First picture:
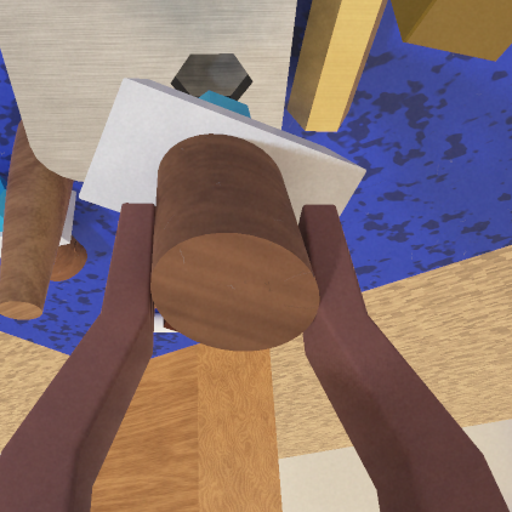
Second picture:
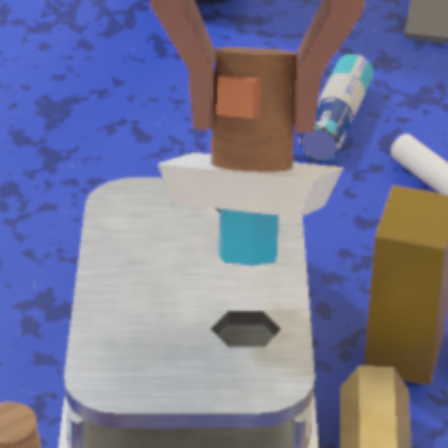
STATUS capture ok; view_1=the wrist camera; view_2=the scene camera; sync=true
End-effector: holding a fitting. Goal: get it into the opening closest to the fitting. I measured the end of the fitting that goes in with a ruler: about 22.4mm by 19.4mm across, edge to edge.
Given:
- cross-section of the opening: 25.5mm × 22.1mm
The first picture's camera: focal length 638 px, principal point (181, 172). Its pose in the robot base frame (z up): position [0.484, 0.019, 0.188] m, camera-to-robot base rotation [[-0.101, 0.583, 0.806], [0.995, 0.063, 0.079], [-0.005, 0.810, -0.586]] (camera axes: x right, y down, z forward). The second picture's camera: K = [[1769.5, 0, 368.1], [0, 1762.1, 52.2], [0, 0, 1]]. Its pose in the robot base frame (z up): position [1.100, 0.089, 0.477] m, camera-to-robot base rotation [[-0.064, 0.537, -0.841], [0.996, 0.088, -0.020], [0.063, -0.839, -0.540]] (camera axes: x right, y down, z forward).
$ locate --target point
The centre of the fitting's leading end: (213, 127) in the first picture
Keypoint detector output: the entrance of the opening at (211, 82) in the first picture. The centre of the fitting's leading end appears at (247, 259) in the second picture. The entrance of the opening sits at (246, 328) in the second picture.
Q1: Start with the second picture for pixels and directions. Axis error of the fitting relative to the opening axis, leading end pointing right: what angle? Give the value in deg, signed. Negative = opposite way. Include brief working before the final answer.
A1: Leading end at (247, 259)
50 mm back along its center line: (253, 119)
If it were straight, that would be at (251, 137)
The difference has a component of 1.7 px right
At about 2.91 px/mm, that's 1.7 / 2.91 = 0.6 mm
Its rear end leans asin(0.6 / 50) = 1° that way, so its leading end points left
Answer: -1
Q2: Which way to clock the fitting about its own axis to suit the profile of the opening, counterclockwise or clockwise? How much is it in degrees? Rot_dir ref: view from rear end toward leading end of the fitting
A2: 24° counterclockwise
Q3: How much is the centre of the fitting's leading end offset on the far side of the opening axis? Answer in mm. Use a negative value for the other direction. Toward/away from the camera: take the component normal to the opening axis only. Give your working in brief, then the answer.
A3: The second picture: leading end at (247, 259), opening at (246, 328)
The first picture: leading end at (213, 127), opening at (211, 82)
Let g be the gap along the axis, d the offset away from the second picture's camera, and s the offset to the right in the second picture
s ≈ -0.3 mm
In the second picture it looks 24.1 mm out along the axis: 0.8 g + 0.59 d = 24.1
In the first picture it looks 12.2 mm out along the axis: 0.65 g - 0.75 d + 0.05 s = 12.2
Solving: g = 25.7 mm, d = 6.0 mm
Answer: 6.0
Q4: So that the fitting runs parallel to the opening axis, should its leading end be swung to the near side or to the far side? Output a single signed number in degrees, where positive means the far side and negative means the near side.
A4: 22
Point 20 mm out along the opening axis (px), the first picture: (213, 128)
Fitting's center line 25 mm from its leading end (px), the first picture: (218, 167)
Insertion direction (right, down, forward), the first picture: [0.01, -0.75, 0.66]
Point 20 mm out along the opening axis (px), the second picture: (247, 282)
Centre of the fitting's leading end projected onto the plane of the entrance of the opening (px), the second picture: (245, 318)
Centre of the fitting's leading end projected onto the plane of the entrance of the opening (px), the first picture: (211, 67)
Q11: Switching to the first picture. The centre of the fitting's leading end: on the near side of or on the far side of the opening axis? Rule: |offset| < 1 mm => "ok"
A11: Near side
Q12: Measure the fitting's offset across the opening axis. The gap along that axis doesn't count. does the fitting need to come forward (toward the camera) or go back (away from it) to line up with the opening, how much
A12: back, 6.0 mm
